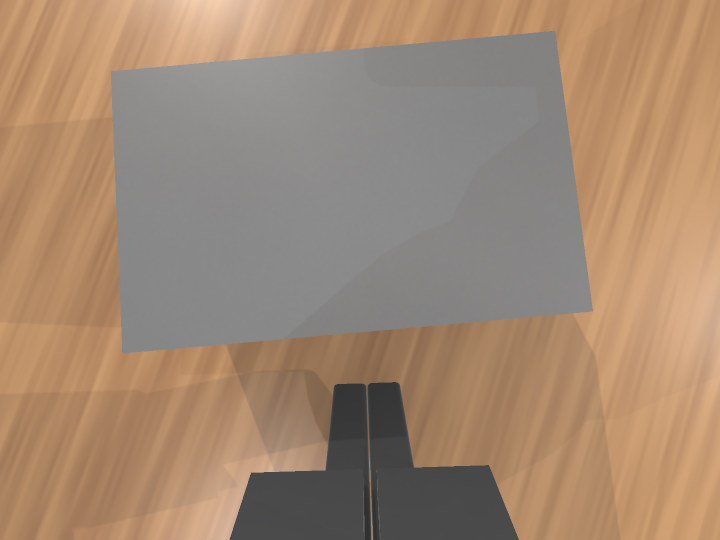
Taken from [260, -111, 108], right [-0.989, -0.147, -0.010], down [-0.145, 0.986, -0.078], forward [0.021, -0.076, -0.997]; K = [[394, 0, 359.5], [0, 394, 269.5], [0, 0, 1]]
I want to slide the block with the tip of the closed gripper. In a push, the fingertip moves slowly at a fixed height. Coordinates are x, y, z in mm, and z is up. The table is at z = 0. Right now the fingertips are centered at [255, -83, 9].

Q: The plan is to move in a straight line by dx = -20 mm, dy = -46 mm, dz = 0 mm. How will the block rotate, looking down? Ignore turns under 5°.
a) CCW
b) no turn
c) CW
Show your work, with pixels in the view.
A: The push goes from [367, 413] to [474, 241].
In the view, it goes mostly up.
The center of mass is at [349, 216]. Projected to the push's height, it's at [351, 227].
The push's line passes right of the center of mass.
Pushing up, right of the center of mass, turns it counterclockwise.
Answer: a

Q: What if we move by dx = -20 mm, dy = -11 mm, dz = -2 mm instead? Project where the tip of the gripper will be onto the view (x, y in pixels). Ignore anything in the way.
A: [451, 380]

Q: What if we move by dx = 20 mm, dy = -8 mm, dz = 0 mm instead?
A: [292, 368]
